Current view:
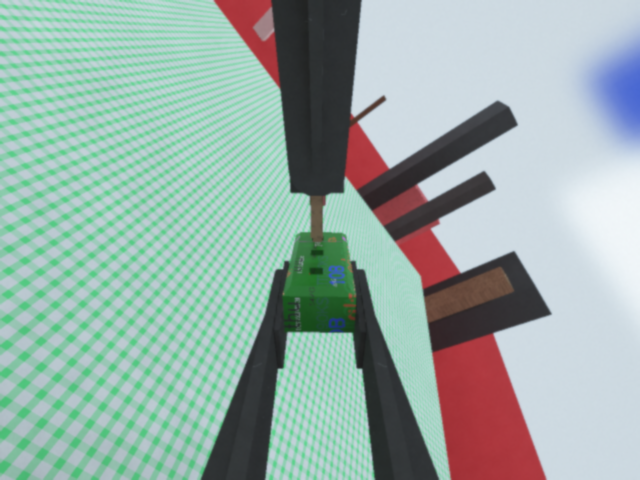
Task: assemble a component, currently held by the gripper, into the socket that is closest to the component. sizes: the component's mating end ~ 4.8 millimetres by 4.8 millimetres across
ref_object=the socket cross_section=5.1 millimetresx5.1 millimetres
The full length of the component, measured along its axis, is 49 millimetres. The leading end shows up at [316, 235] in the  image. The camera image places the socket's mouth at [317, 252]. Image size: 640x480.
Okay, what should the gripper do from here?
It's lined up and straight, so guide it straight in.

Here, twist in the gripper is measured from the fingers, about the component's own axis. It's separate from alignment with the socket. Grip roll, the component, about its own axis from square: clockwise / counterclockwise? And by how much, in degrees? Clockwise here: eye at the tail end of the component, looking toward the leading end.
Unclear from this view: somewhere between 24 degrees clockwise and 15 degrees counterclockwise. I'd look again from closer, or from another side.

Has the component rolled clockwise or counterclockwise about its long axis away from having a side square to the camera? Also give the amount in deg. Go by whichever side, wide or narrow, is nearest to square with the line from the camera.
Unclear from this view: somewhere between 9 degrees clockwise and 30 degrees counterclockwise. A closer look or another angle would help.

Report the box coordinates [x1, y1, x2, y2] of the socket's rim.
[310, 250, 323, 255]

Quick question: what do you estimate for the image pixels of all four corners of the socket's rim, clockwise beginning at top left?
[311, 250], [323, 250], [323, 255], [310, 255]

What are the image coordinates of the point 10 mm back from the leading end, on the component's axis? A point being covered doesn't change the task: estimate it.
[316, 211]

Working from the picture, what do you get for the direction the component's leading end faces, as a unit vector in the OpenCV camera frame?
[0.00, 0.92, 0.40]

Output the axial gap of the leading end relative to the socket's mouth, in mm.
8

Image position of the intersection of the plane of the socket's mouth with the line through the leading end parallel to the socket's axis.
[316, 252]
